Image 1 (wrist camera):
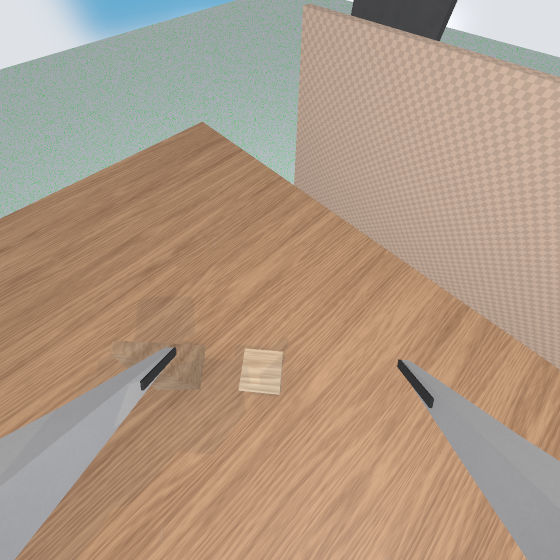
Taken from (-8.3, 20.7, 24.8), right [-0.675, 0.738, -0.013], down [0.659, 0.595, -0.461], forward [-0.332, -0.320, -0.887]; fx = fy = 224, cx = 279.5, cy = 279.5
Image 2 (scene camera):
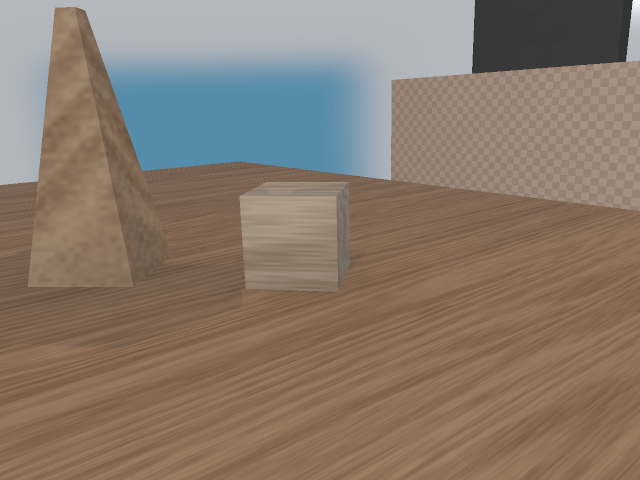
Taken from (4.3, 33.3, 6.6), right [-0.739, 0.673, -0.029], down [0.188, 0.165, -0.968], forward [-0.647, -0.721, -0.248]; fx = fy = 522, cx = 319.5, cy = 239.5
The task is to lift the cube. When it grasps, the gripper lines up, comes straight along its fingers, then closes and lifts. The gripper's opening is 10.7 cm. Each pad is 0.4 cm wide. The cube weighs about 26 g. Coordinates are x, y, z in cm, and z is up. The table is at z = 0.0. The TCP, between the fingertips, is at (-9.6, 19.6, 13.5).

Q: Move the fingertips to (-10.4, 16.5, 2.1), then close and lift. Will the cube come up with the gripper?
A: Yes

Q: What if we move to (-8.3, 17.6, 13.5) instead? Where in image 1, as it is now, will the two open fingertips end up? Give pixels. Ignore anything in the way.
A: (131, 342) and (345, 353)

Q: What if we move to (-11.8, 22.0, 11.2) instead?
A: (248, 357) and (437, 367)
